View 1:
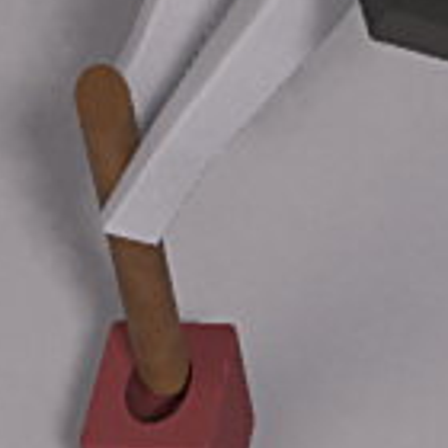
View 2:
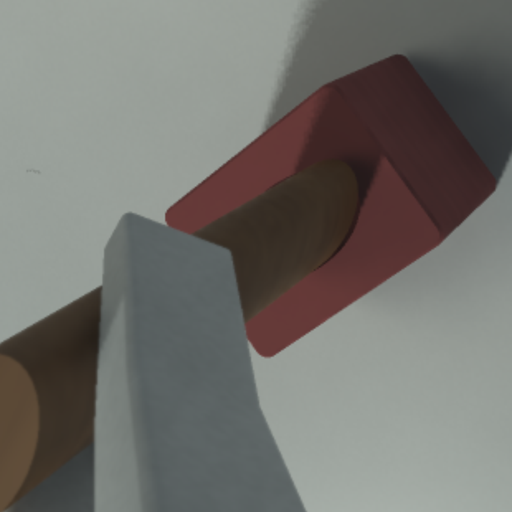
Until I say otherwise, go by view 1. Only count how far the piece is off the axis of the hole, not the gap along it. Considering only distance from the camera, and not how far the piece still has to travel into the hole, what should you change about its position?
Move it closer to the camera
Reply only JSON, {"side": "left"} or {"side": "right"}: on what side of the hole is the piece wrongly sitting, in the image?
{"side": "right"}
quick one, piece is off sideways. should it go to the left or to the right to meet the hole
to the left
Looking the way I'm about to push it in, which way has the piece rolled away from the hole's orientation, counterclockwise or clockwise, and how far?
Counterclockwise, 19.5°.
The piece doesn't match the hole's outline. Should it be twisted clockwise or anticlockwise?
clockwise
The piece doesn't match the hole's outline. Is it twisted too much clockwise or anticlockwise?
anticlockwise
